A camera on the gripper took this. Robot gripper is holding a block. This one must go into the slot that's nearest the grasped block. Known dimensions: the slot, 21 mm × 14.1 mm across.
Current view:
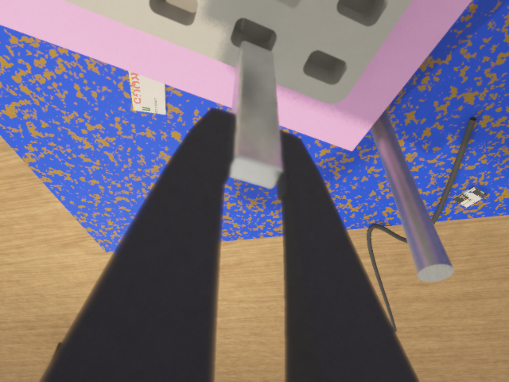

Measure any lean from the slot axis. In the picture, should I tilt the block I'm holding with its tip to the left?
No
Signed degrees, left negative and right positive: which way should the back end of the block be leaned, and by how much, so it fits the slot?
-2°
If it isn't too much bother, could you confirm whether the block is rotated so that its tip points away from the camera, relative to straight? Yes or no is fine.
Yes
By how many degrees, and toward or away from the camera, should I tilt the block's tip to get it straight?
2 degrees, toward the camera.
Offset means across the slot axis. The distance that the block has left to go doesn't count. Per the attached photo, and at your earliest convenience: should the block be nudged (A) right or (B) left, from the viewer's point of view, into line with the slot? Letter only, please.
B
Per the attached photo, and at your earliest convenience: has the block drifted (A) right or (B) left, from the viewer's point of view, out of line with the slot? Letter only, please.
A
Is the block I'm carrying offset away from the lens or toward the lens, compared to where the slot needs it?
It's offset away from the lens.
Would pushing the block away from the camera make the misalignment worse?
Yes
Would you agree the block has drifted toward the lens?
No
